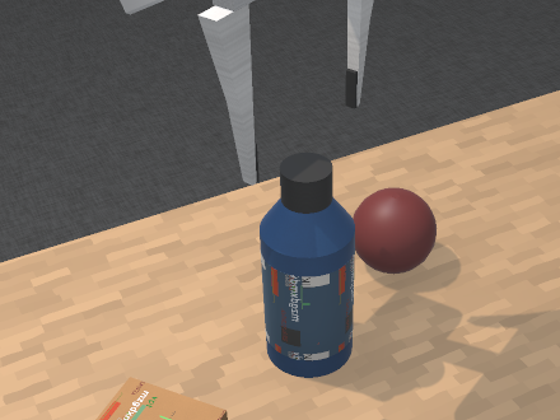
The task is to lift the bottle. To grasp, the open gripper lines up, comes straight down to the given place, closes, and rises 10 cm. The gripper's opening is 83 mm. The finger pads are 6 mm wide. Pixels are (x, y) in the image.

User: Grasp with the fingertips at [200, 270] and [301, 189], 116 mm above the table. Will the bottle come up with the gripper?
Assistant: No.
